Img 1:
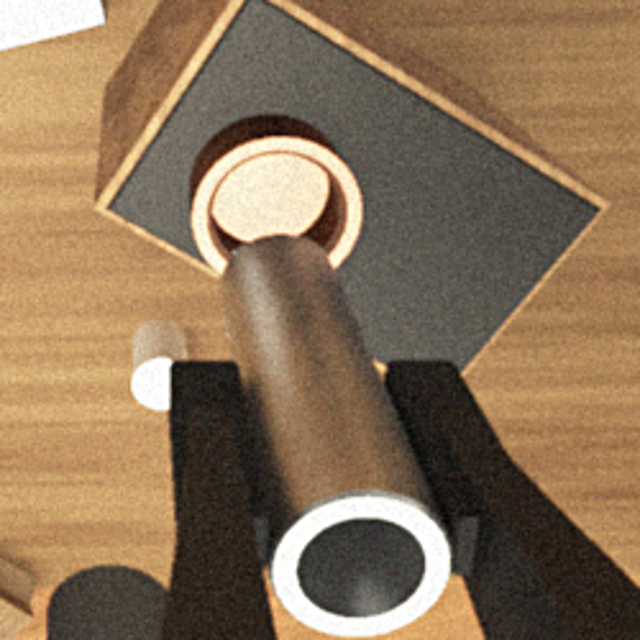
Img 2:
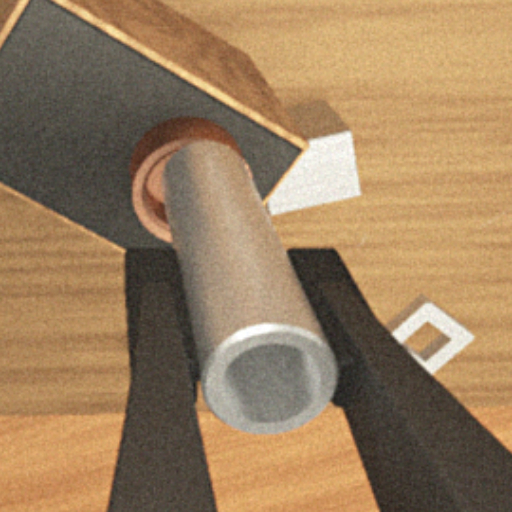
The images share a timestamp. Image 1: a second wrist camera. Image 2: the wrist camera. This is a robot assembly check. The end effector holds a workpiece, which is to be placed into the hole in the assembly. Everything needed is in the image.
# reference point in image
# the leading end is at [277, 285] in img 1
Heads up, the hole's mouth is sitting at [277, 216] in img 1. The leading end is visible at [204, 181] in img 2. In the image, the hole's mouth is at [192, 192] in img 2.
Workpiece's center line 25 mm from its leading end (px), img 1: [304, 377]
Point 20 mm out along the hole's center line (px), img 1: [297, 274]
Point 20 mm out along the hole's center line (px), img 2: [206, 241]
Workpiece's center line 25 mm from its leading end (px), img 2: [225, 246]
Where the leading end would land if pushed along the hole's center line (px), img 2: [198, 162]
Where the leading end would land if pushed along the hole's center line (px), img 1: [269, 259]
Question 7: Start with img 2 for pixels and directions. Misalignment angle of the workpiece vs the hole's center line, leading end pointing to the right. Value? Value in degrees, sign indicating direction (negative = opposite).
-0.4
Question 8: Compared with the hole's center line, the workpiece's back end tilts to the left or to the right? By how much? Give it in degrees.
0.4 deg right
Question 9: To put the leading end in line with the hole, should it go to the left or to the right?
Left
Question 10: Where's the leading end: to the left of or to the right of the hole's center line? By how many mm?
3 mm right
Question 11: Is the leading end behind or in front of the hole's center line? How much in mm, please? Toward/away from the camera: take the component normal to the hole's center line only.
8 mm in front
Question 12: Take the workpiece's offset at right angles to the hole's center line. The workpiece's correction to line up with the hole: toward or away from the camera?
Away
